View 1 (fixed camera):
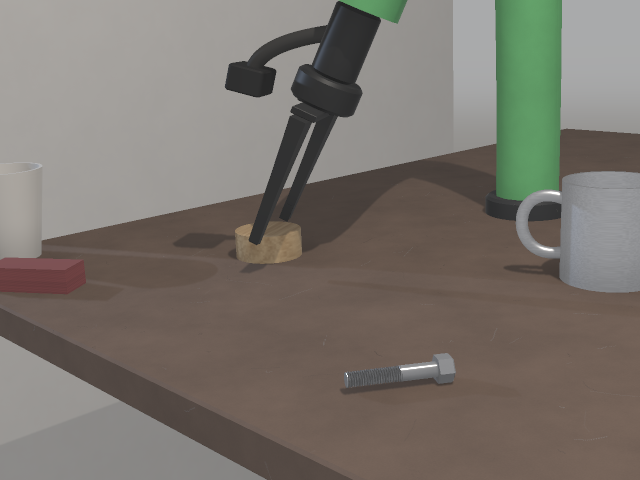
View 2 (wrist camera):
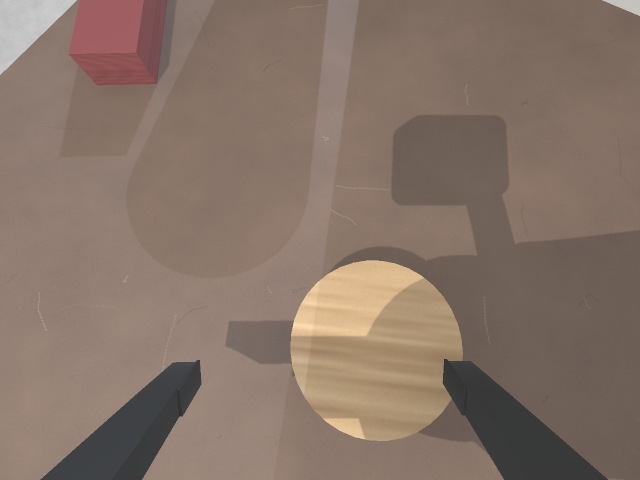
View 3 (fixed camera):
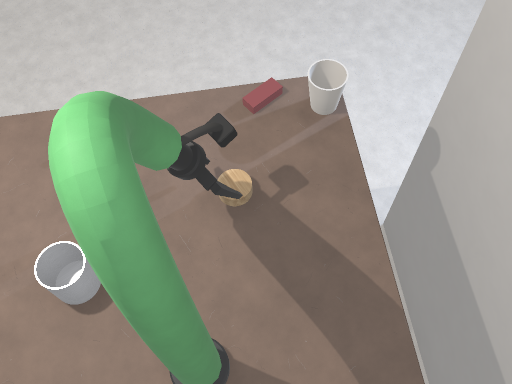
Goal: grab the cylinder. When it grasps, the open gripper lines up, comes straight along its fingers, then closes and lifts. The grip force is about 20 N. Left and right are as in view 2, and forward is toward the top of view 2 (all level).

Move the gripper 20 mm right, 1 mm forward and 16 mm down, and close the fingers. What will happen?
It's held firmly, and lifts cleanly.

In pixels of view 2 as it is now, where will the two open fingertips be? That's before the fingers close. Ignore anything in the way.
[264, 365] and [478, 364]

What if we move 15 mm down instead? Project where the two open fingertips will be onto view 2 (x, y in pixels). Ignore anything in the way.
[214, 367] and [430, 366]

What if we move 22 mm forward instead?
[206, 306] and [437, 305]

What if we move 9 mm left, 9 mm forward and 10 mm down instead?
[187, 343] and [408, 343]
